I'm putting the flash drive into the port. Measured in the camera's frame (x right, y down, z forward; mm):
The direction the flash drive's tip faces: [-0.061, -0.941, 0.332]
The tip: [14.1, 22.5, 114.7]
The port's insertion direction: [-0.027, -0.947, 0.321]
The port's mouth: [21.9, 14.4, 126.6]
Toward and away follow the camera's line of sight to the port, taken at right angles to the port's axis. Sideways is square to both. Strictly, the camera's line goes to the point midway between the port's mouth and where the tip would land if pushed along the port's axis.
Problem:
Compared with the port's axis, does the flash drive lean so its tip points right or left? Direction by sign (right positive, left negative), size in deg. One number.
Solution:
-2
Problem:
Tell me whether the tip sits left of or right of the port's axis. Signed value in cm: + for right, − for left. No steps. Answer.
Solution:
-0.67
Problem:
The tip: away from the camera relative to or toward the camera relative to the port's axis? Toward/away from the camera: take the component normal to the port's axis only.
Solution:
toward
